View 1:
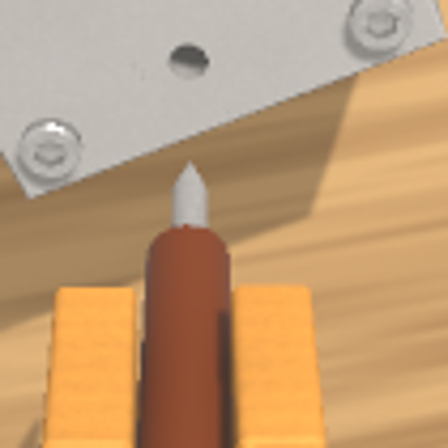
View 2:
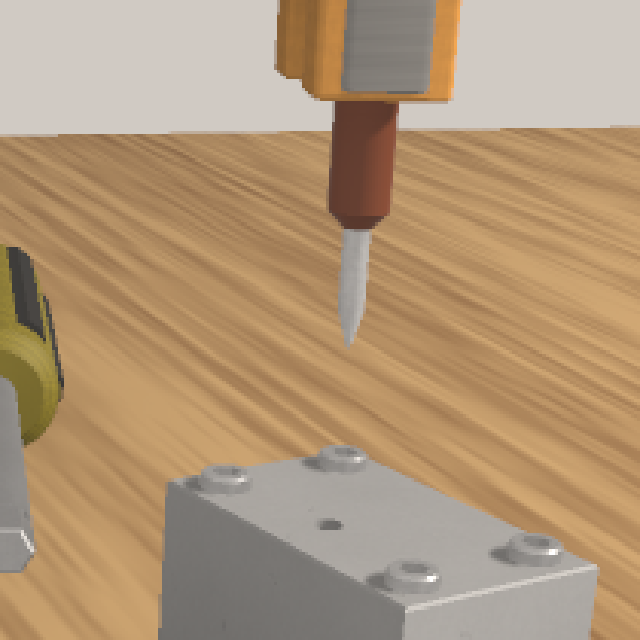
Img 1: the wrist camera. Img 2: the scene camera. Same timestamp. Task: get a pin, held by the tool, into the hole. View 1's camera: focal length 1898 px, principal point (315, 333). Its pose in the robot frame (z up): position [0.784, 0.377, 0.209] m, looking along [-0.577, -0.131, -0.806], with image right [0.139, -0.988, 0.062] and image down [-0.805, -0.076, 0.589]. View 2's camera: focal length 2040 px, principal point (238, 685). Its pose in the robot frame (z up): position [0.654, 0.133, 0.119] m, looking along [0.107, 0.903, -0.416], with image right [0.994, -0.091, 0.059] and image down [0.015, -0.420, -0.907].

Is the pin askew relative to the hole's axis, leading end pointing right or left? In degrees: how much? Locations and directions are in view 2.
Right, 0.3 degrees
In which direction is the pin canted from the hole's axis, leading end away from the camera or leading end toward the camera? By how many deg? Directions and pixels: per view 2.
Toward, 1.0 degrees
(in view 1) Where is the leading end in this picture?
(190, 165)
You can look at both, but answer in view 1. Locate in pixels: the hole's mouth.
(188, 62)
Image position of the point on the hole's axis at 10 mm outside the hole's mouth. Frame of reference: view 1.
(189, 109)
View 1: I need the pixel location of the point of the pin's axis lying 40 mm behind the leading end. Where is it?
(184, 432)
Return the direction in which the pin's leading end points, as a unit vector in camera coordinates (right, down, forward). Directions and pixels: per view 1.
[-0.04, -0.59, 0.81]
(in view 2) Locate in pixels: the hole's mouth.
(326, 524)
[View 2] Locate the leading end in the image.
(348, 347)
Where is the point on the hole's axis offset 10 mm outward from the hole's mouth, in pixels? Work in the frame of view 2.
(333, 446)
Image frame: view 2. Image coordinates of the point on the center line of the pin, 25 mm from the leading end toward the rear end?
(364, 131)
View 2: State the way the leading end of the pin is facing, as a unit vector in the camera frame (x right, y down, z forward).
[-0.05, 0.92, 0.40]
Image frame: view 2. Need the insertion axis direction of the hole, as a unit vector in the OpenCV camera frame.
[-0.06, 0.91, 0.42]
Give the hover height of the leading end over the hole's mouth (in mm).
22.2 mm
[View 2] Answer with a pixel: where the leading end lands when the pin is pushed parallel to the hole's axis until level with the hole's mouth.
(333, 524)
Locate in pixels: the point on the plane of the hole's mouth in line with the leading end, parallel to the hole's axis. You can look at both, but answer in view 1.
(188, 55)
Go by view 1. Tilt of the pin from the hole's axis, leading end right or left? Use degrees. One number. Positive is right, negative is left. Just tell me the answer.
+1.1
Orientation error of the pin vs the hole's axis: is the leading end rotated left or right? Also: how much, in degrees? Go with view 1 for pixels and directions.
Right, 1.1 degrees
